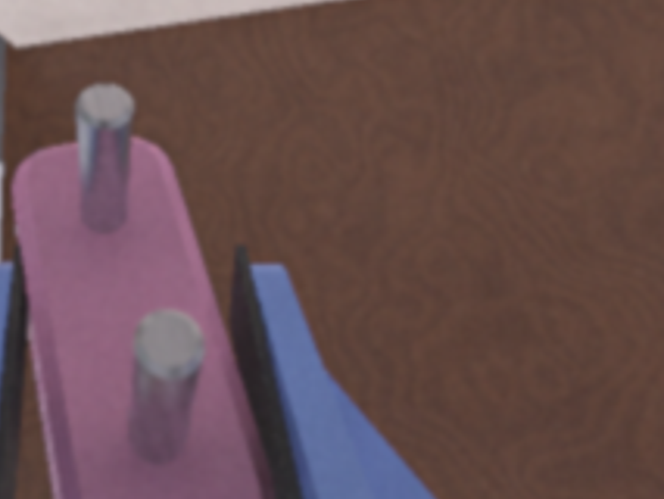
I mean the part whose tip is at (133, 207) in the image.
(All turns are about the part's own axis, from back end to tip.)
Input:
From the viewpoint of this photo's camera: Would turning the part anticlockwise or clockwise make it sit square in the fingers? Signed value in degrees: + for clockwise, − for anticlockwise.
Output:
11

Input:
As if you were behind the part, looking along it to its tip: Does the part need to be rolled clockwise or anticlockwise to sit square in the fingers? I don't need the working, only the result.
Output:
Anticlockwise

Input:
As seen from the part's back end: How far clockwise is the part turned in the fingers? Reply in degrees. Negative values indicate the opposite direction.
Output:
11

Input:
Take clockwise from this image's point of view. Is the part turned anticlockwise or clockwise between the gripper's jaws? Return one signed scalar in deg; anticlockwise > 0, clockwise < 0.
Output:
11
